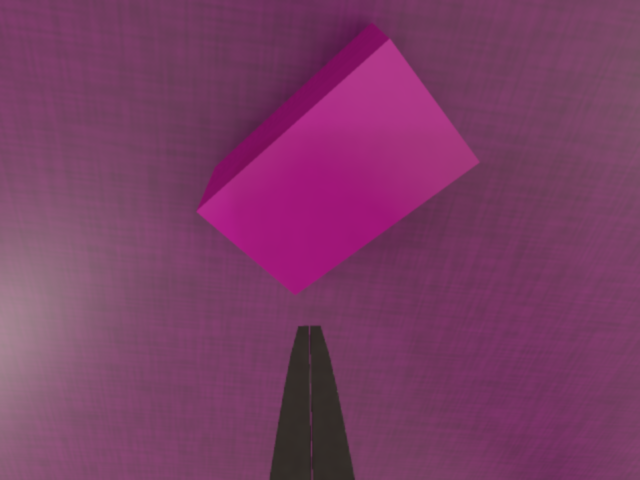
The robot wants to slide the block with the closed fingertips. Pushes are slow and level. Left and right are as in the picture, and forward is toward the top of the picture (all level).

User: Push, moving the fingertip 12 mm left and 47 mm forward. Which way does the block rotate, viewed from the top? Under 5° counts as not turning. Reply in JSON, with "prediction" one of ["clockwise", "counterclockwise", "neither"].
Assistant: {"prediction": "clockwise"}

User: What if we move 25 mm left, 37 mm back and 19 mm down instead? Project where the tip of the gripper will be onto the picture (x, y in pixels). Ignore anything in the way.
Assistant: (245, 377)

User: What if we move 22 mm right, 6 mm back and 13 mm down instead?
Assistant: (374, 323)
